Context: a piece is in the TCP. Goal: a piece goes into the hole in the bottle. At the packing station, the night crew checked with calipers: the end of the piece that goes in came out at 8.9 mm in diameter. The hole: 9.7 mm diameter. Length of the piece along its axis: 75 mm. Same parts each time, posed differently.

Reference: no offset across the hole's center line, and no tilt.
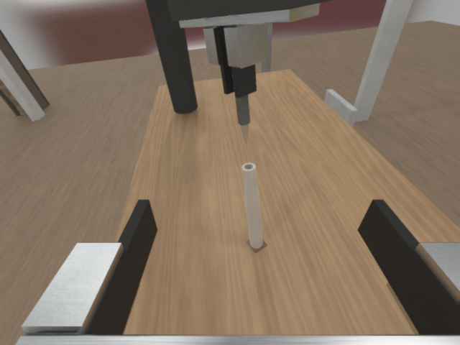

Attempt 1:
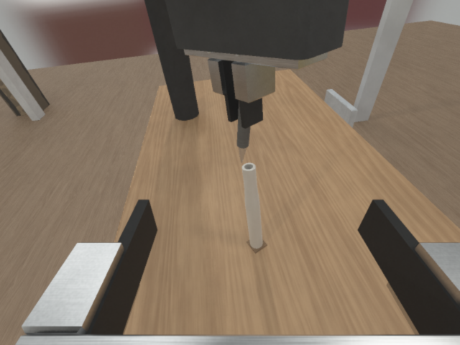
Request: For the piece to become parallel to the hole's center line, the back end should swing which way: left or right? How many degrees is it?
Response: Left, 8 degrees
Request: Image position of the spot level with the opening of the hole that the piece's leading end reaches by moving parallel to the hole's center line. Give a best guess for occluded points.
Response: (242, 170)

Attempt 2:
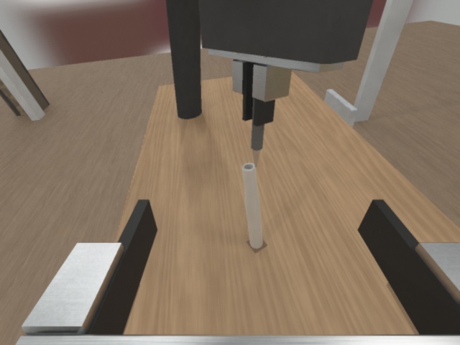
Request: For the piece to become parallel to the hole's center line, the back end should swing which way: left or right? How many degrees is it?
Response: Left, 7 degrees
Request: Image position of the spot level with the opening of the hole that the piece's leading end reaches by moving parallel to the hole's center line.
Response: (255, 168)

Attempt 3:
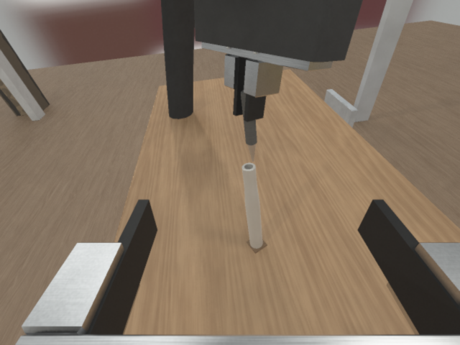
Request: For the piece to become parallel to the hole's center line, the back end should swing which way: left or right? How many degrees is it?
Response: 0 degrees
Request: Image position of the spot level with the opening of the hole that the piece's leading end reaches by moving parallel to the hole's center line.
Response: (253, 164)

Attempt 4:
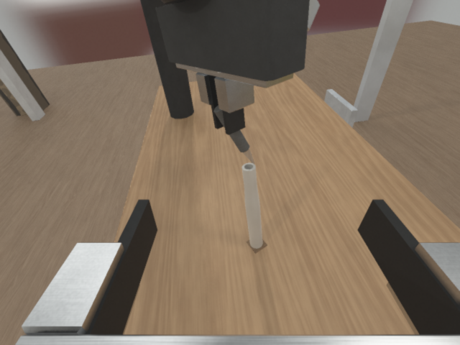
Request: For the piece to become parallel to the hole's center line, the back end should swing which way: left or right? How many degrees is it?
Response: Right, 21 degrees
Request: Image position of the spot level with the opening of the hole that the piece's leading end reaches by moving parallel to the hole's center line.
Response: (254, 164)
